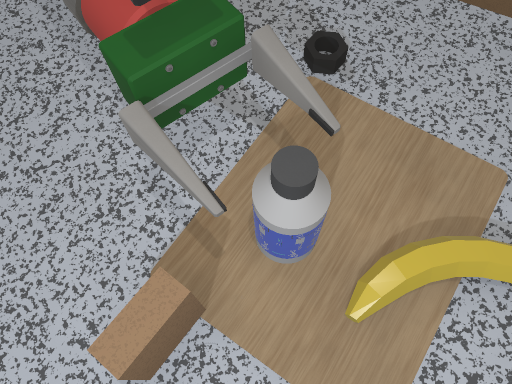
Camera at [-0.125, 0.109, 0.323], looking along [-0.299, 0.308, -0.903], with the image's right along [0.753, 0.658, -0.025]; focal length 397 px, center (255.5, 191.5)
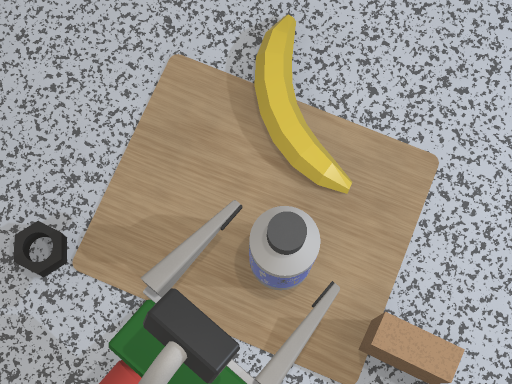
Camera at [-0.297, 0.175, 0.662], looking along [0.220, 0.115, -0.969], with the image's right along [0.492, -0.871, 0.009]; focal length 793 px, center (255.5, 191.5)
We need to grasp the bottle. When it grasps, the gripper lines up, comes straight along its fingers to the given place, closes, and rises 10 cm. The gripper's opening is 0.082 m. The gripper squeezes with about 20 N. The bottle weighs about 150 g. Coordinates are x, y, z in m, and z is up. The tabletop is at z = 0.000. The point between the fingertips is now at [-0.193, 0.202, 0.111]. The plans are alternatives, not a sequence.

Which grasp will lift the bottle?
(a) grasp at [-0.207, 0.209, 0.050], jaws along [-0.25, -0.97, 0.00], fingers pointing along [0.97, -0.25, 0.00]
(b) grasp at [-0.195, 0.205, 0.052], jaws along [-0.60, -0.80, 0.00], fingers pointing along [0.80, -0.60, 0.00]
(b)

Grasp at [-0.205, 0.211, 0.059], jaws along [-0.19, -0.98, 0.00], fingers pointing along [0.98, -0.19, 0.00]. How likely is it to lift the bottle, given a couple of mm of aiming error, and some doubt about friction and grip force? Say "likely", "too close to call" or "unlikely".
unlikely

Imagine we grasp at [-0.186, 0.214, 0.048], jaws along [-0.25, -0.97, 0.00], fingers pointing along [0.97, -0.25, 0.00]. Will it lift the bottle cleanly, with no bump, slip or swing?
Yes

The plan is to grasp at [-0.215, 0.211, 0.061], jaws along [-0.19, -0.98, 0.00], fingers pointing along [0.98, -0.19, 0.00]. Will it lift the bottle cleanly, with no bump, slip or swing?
No

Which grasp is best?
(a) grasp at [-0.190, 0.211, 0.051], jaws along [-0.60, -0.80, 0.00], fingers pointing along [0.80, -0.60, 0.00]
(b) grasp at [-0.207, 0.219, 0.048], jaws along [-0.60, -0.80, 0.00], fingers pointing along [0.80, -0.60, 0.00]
(a)
